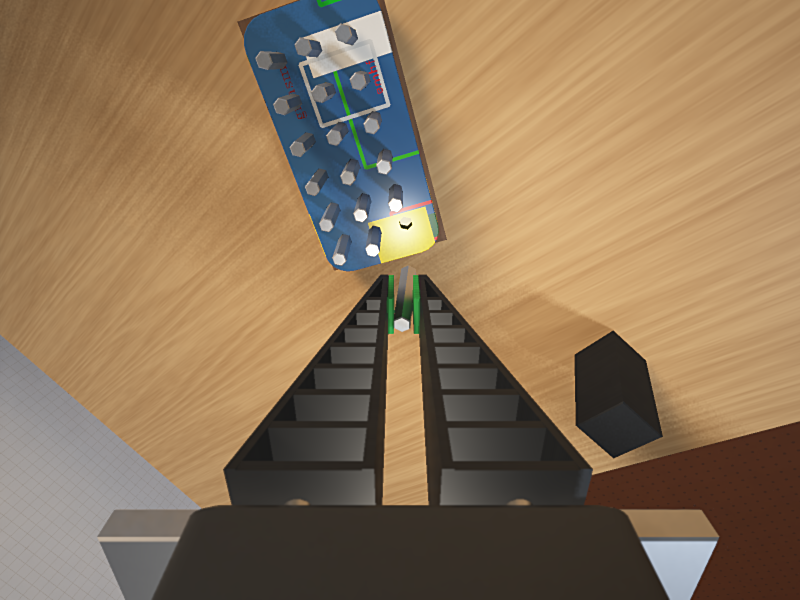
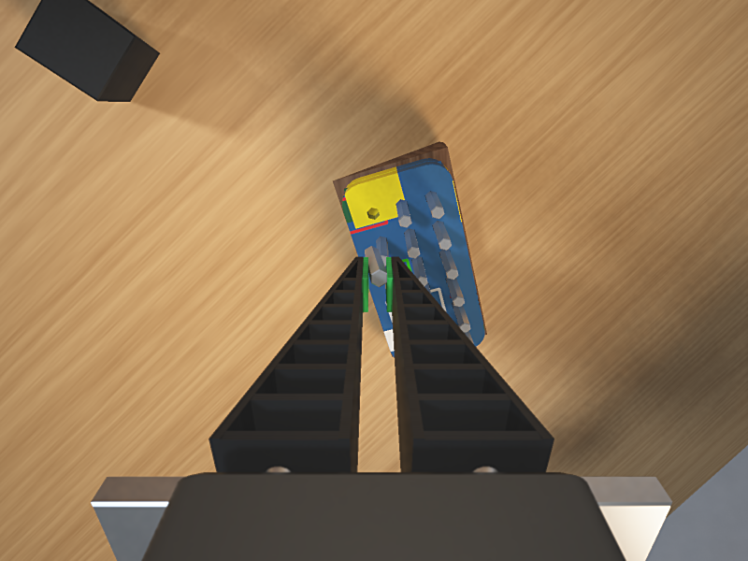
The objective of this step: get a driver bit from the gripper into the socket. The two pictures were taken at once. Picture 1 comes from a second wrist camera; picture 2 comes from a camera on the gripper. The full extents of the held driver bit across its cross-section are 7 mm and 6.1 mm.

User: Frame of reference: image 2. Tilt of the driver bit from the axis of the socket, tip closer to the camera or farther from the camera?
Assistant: Farther
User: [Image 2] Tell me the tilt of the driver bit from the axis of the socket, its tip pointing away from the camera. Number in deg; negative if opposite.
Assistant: 8
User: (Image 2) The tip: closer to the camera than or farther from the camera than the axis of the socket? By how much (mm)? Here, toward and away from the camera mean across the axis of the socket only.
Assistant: 2 mm closer
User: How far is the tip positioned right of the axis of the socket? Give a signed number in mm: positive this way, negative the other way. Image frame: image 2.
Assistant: -1
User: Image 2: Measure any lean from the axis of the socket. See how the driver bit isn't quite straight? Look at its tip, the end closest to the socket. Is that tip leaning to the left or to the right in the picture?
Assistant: Left
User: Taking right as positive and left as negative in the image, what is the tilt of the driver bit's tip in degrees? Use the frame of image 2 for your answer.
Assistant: -5°
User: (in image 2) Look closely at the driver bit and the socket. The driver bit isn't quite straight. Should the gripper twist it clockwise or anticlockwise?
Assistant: anticlockwise
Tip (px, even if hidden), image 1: [408, 271]
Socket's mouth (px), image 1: [405, 223]
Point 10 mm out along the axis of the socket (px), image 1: [405, 229]
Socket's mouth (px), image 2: [373, 213]
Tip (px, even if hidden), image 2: [371, 253]
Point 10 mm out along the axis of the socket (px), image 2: [373, 219]
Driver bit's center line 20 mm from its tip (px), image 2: [375, 266]
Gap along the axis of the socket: 60 mm
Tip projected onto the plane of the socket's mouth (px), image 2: [372, 210]
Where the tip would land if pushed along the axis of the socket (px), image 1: [406, 226]
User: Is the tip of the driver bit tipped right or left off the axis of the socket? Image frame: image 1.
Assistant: Right
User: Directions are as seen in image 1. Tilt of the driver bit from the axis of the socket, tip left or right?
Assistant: Right
